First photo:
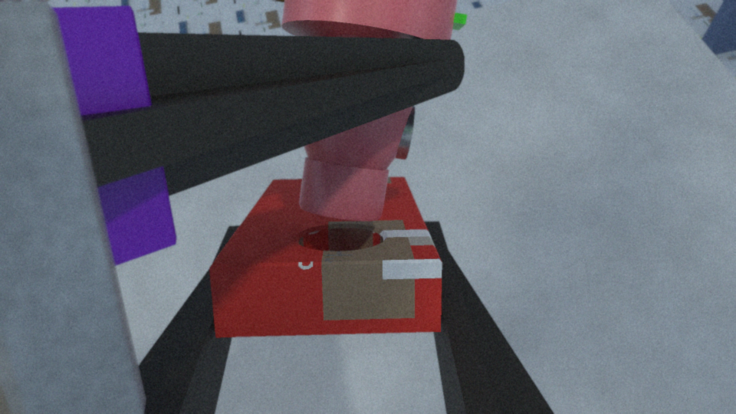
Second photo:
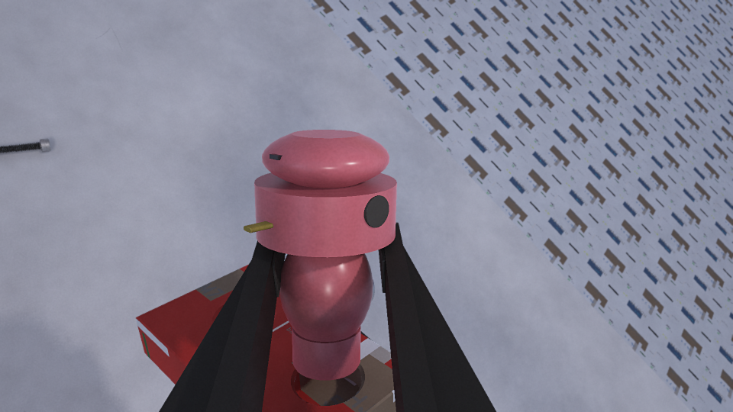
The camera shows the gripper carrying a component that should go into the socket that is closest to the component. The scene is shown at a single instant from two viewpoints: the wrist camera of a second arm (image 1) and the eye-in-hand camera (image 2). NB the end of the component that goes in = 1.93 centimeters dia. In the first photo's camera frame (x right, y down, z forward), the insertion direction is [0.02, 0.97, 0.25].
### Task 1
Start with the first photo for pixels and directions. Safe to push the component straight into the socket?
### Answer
Not yet. Tilt the component's back end 10° left and 6° toward the camera, pivoting on its tip. Then guide it straight in.
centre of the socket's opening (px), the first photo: [341, 236]
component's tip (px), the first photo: [340, 212]
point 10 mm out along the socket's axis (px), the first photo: [339, 194]
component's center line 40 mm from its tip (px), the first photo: [366, 34]
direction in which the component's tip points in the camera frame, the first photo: [-0.15, 0.98, 0.13]
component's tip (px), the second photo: [326, 362]
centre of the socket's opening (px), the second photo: [328, 377]
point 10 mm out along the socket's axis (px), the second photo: [326, 350]
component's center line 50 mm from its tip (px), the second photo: [326, 192]
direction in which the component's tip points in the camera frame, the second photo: [-0.02, 0.97, 0.26]
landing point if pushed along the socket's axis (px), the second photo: [327, 377]
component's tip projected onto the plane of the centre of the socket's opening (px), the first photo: [340, 236]
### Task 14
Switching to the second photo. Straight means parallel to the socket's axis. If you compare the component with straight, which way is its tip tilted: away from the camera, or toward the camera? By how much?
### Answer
Toward the camera, 11 degrees
